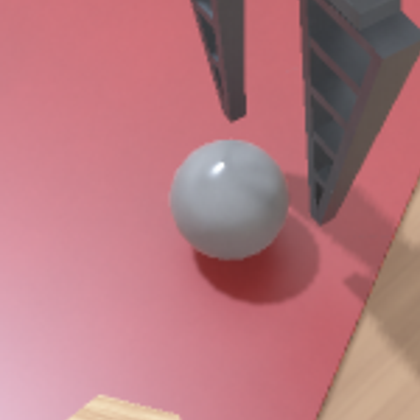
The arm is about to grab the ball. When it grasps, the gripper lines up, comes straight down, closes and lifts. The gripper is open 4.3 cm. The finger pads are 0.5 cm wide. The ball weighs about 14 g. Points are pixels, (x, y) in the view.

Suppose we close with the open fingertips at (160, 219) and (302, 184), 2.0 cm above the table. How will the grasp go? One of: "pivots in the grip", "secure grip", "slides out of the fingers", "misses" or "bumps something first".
secure grip
